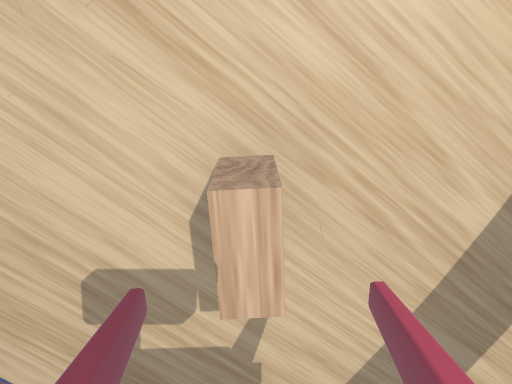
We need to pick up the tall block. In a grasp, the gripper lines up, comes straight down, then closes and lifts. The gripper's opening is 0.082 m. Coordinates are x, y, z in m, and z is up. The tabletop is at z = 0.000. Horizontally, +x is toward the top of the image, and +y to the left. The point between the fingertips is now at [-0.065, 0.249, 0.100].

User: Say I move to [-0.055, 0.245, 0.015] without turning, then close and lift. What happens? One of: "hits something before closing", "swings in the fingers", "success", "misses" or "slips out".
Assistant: success
